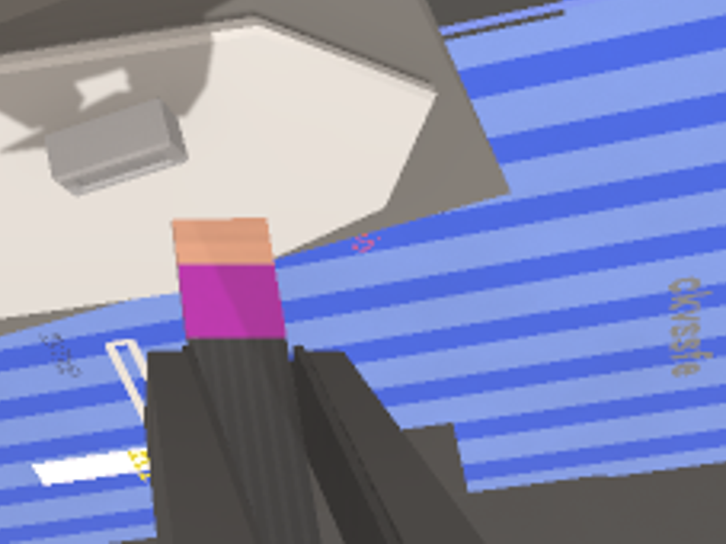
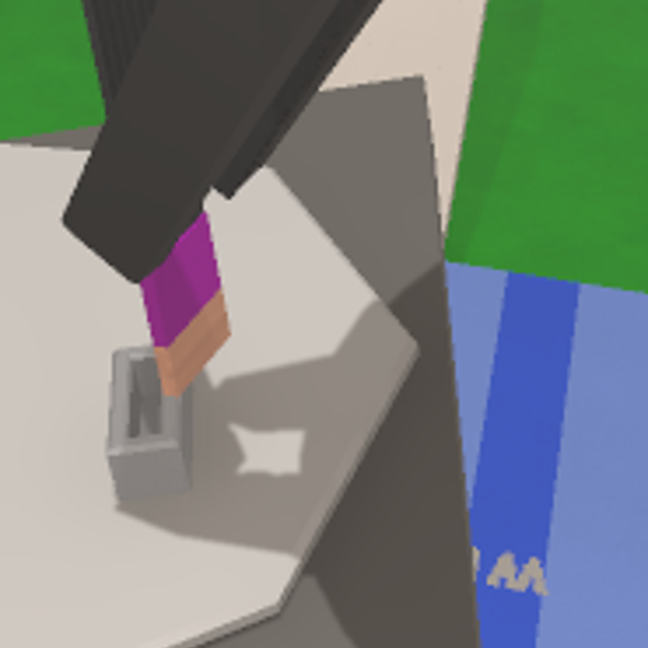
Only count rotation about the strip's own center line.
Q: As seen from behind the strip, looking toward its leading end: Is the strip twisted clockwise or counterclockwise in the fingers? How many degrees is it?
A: 4.7° counterclockwise

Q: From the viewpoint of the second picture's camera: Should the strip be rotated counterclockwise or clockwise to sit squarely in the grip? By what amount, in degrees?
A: 4.7° clockwise

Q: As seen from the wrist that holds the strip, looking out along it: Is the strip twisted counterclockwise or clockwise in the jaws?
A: Counterclockwise
